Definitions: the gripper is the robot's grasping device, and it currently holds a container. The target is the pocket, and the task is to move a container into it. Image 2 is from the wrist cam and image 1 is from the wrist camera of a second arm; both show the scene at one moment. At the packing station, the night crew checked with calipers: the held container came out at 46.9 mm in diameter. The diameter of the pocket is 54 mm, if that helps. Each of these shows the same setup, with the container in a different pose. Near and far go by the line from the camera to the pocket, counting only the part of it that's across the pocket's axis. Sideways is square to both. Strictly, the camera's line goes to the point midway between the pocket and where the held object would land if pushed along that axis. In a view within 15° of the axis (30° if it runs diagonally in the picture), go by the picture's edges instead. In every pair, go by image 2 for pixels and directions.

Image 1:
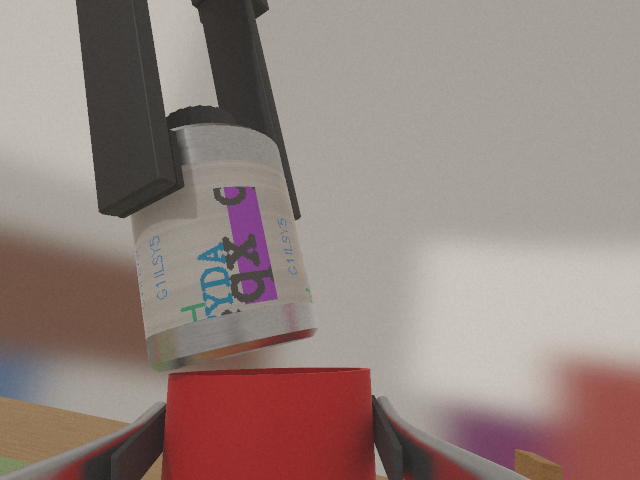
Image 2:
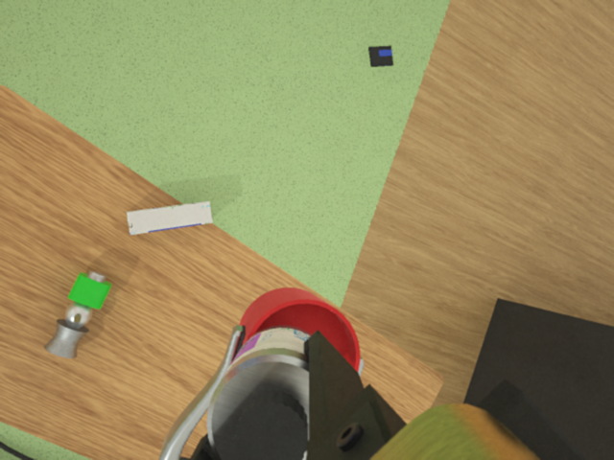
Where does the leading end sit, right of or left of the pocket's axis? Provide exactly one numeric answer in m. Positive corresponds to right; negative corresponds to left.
-0.012

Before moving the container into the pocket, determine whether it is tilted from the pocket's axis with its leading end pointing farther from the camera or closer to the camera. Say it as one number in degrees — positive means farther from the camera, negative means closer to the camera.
7

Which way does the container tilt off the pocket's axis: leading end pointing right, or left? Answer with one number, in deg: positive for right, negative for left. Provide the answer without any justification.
9

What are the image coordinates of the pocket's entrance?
(302, 359)

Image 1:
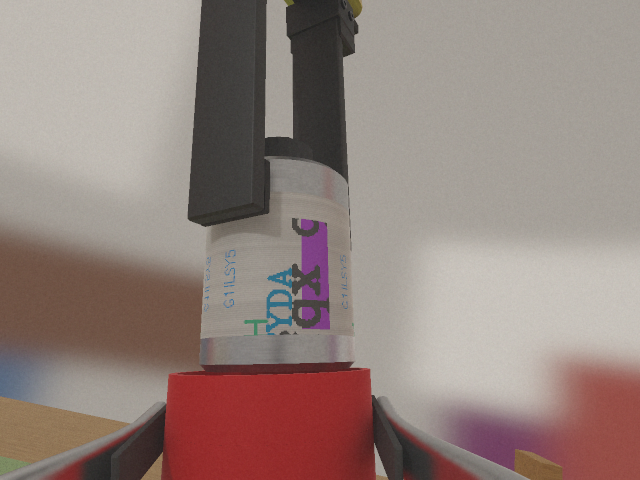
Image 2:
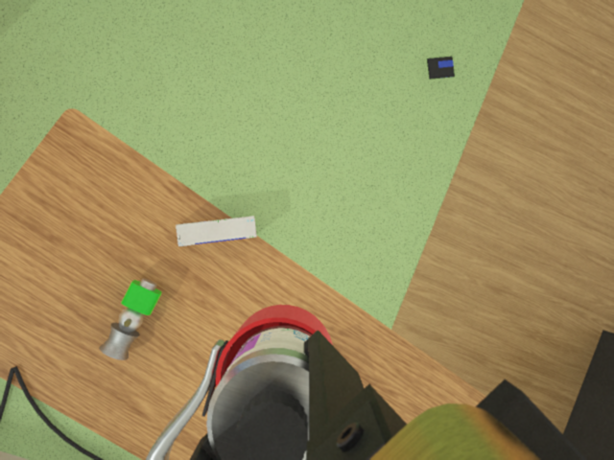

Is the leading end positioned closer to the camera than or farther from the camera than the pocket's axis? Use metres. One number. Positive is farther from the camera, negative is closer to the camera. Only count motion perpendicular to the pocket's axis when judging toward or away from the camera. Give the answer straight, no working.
-0.003

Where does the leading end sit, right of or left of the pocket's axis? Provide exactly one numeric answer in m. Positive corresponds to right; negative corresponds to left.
0.002

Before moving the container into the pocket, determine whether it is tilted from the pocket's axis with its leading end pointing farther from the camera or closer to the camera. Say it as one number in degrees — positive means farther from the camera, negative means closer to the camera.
0

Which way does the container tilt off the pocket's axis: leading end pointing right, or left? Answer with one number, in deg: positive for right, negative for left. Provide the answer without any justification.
0

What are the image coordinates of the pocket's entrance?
(277, 379)
